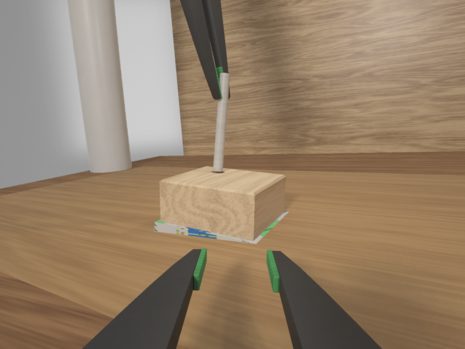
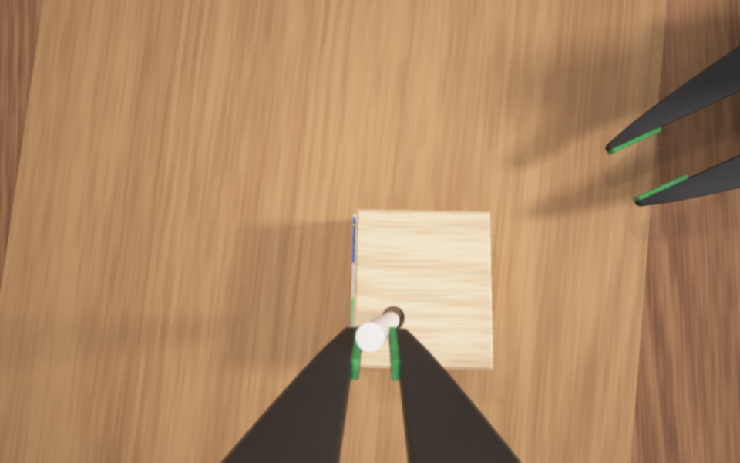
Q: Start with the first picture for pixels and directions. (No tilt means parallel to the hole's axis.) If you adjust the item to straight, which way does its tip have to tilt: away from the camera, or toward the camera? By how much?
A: Away from the camera, 5 degrees

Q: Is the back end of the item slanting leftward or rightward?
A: It slants rightward.

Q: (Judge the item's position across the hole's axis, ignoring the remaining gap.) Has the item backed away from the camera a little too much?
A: Yes
